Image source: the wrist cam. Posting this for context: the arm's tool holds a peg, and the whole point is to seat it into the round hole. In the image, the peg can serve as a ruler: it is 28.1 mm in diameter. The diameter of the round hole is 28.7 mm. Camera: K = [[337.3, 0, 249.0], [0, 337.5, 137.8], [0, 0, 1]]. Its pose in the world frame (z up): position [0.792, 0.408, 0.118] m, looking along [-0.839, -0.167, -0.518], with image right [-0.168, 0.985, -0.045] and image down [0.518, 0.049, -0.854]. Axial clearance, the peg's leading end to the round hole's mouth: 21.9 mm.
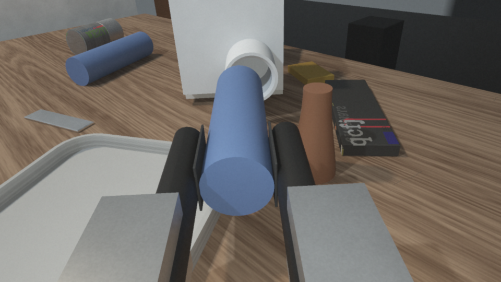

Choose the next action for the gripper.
Shift the peg 7.8 mm to the right and 3.5 mm further from the camera. Then guide it straight in.
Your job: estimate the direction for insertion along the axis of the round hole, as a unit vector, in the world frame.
[-0.98, -0.19, 0.00]
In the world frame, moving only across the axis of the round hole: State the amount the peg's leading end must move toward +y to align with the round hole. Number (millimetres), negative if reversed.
+7.6
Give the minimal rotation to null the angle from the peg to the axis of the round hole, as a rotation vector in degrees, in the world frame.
[0, 0, 0]
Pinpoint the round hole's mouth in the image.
(251, 79)
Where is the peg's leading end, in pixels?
(239, 87)
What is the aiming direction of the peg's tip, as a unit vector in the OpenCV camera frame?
[-0.01, -0.52, 0.86]
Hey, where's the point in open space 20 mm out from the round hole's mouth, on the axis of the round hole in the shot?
(252, 90)
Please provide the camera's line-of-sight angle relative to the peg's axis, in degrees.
23 degrees
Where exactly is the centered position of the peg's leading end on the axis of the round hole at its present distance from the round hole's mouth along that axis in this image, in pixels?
(252, 91)
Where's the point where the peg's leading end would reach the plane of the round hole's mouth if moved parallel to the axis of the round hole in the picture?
(239, 74)
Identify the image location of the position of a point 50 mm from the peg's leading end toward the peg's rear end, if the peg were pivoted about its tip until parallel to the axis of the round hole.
(239, 126)
